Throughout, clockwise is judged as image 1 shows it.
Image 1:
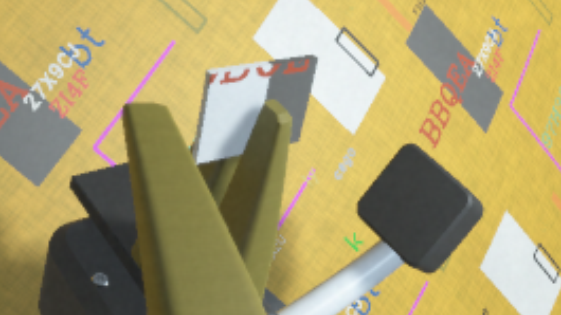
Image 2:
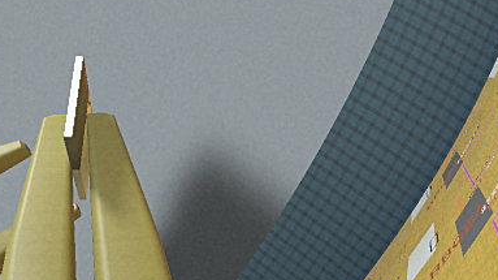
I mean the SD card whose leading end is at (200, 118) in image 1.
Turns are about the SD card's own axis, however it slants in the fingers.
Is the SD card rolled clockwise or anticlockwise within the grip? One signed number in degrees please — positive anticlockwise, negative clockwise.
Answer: 8

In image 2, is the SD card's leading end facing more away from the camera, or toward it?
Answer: away
